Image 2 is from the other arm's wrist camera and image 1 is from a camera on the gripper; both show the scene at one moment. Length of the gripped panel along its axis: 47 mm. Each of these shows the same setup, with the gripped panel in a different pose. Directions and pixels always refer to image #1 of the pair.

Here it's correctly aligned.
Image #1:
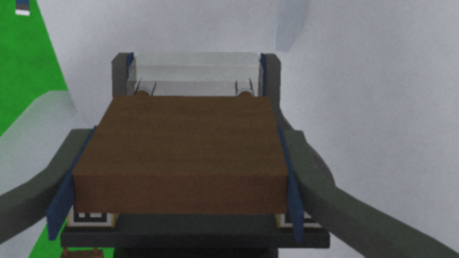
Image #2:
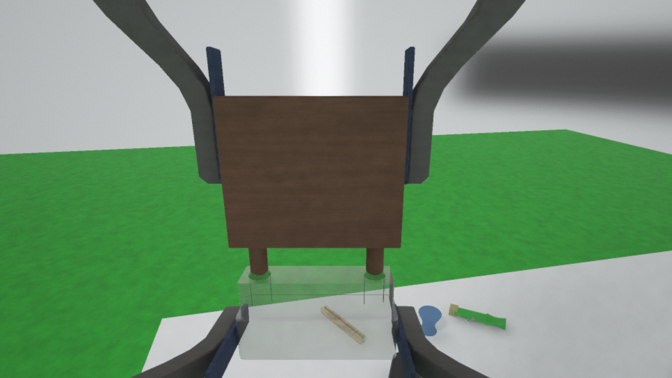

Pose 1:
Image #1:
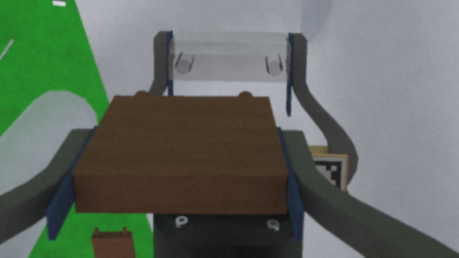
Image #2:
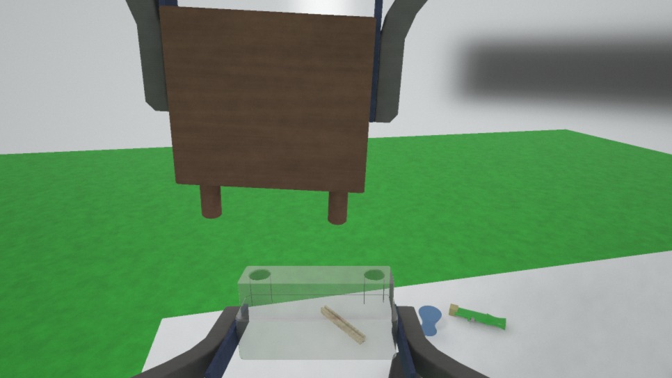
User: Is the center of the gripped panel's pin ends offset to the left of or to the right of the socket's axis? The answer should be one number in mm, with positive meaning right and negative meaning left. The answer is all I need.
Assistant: -9.8
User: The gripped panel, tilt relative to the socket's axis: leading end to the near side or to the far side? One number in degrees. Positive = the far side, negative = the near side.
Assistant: 1
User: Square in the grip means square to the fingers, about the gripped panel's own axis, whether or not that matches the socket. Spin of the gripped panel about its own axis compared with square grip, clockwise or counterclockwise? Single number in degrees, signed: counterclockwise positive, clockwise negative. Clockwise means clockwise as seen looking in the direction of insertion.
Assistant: 0
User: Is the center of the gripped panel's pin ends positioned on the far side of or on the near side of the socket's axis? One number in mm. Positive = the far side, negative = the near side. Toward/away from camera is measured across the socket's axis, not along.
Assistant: 4.5
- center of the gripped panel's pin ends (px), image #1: (193, 96)
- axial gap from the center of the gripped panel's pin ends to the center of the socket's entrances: 17.6 mm

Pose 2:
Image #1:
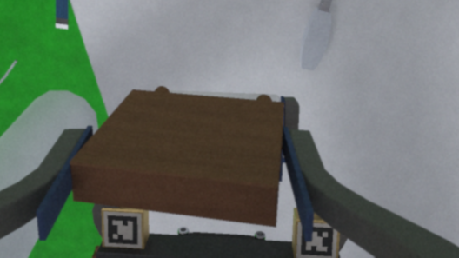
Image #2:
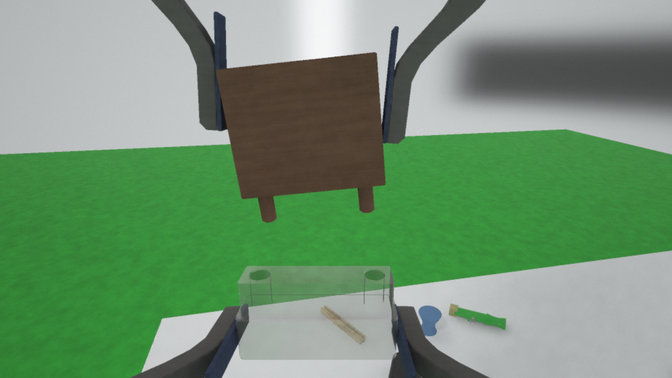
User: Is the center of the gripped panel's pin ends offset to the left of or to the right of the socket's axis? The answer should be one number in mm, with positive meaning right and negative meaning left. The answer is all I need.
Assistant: -4.0
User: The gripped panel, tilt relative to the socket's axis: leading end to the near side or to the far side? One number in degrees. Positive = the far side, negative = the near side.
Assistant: -1
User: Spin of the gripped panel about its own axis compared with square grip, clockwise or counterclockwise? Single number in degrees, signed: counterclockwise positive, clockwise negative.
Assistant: 0
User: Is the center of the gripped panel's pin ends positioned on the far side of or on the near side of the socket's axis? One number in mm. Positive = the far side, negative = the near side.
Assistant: -20.1
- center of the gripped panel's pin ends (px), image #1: (212, 96)
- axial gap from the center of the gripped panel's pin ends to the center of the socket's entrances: 10.1 mm
